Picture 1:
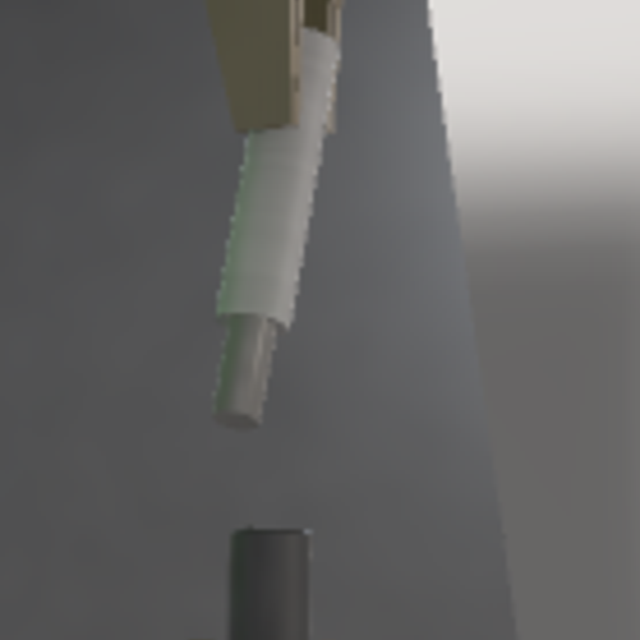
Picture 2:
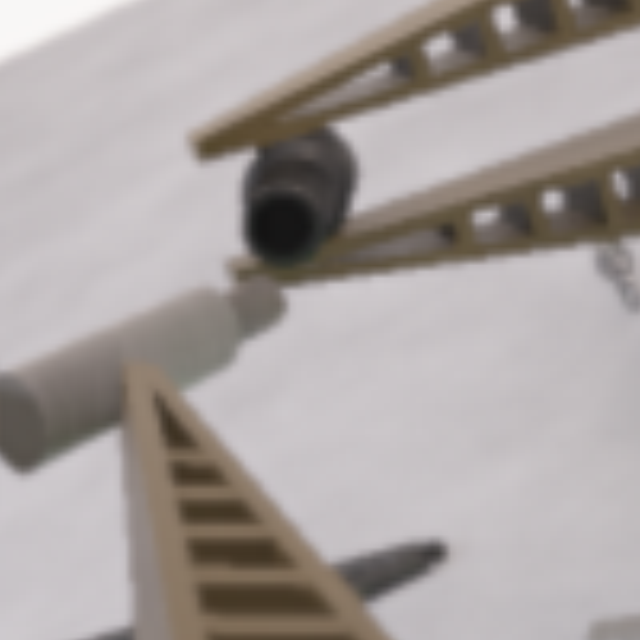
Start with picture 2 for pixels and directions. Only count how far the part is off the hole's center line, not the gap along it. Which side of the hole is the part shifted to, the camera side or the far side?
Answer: The far side, 4 mm.
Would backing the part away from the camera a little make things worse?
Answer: Yes
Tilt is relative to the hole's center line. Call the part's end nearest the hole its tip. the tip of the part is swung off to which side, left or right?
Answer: right
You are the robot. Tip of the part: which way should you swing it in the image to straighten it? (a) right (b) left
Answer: b
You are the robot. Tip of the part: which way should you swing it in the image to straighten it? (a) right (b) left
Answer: b
